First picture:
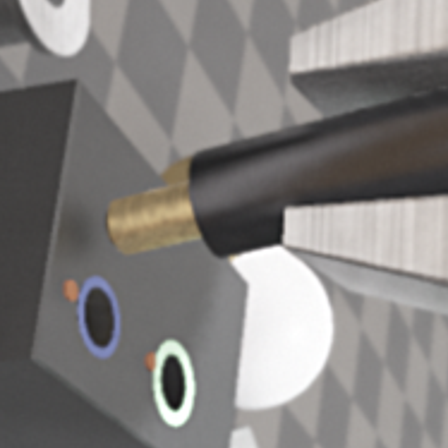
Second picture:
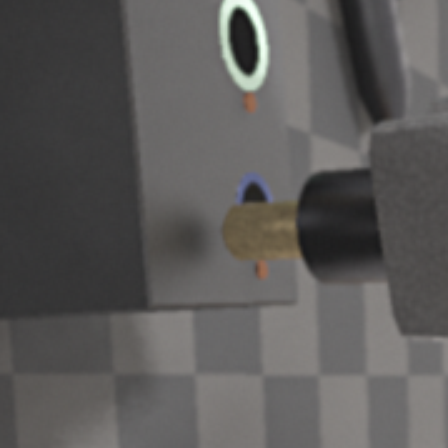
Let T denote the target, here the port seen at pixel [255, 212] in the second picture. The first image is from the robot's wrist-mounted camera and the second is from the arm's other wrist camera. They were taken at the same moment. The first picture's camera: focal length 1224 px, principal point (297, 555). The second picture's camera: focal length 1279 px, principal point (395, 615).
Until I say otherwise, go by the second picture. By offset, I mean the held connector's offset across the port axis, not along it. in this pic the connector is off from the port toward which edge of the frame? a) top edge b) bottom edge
b
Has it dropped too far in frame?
Yes
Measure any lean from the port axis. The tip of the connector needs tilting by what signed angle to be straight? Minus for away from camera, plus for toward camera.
+6°
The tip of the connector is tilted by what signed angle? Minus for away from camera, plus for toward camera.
-6°
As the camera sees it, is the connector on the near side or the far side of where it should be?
the near side
